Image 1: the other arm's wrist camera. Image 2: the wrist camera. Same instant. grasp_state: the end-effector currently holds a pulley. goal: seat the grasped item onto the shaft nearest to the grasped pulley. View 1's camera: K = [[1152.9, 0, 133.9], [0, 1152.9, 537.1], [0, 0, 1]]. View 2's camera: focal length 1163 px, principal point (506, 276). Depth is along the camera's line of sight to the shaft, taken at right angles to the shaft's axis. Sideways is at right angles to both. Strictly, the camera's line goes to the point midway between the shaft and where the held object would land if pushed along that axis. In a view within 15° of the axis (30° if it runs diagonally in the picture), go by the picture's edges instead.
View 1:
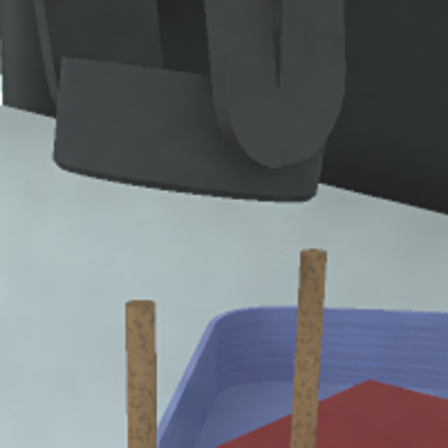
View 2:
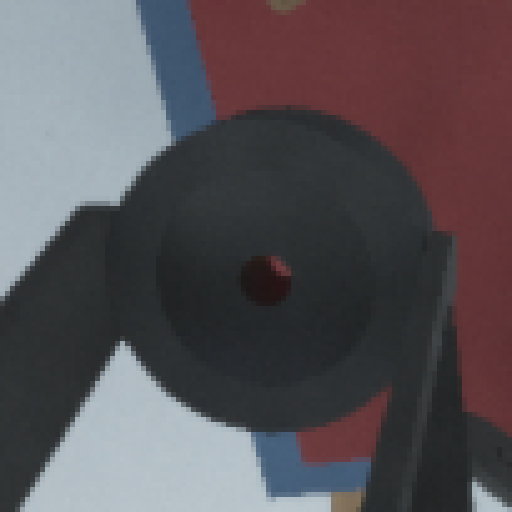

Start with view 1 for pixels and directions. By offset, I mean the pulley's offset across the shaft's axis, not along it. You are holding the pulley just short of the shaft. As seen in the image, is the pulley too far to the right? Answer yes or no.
Yes

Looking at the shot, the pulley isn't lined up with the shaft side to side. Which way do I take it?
Left

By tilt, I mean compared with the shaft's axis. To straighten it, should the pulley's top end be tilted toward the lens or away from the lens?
Toward the lens, 5.4 degrees.

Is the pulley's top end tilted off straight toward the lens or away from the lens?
Away from the lens, 5.4 degrees.

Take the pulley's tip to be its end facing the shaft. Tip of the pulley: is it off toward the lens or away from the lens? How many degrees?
Toward the lens, 5.4°

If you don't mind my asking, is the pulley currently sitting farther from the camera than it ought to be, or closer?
farther

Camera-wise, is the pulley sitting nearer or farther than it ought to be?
farther

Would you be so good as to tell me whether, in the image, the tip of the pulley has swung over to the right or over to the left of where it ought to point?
It has swung 7.8° over to the left.

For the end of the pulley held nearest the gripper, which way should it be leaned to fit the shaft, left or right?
left

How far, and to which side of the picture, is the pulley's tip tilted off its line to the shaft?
7.8° to the left
